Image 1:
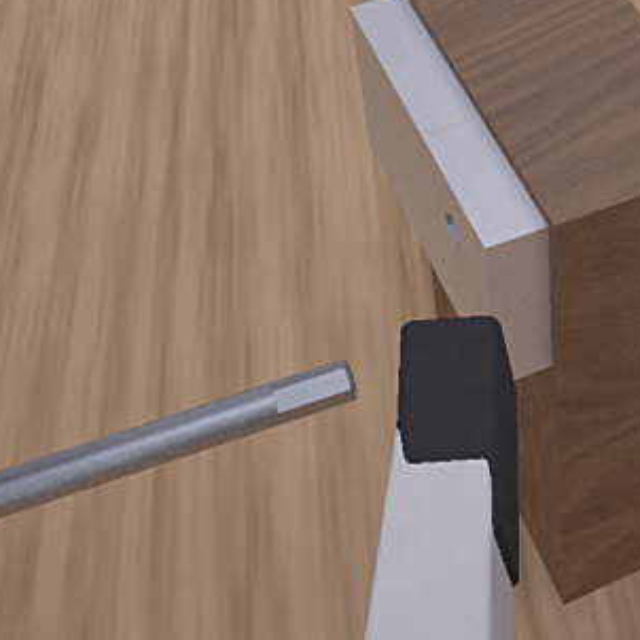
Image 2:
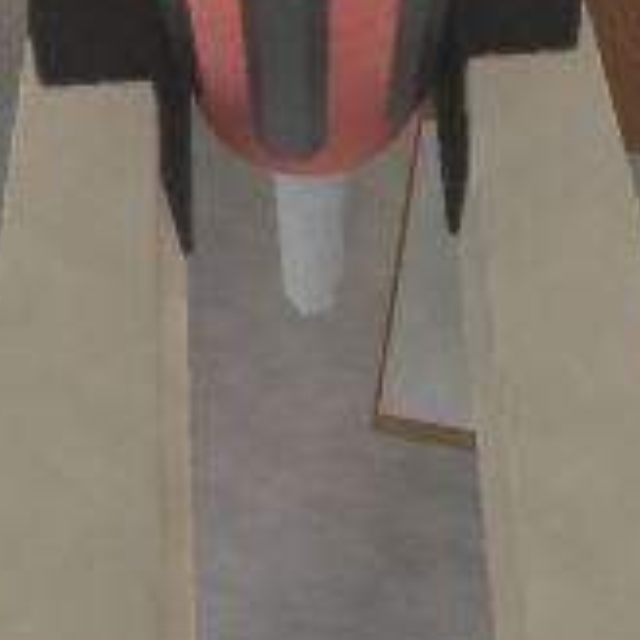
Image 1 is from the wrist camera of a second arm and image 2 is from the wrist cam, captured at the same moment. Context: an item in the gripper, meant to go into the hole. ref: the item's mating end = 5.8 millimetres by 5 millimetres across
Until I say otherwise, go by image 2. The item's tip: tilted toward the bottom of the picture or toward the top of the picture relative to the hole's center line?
down
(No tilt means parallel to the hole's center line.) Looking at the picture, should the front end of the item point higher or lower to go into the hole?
higher
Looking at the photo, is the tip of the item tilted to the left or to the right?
To the left.
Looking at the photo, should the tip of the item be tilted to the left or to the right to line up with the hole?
To the right.
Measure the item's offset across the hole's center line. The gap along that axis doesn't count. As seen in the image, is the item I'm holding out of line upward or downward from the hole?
upward
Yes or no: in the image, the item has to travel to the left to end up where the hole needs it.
No
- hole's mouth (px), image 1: (452, 229)
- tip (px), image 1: (352, 378)
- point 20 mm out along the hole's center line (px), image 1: (323, 272)
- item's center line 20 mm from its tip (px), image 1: (204, 427)
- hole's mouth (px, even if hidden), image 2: (523, 338)
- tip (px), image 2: (312, 286)
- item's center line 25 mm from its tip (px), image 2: (311, 229)
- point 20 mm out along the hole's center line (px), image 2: (508, 325)
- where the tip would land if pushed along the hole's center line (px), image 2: (347, 303)
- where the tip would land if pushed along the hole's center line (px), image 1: (502, 323)
